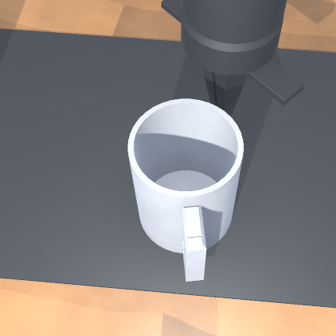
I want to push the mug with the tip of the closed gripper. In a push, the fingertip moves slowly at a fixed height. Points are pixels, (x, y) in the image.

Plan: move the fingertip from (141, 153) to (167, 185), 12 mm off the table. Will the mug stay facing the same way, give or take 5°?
Yes

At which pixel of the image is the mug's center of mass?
(186, 192)

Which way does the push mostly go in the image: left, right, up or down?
down
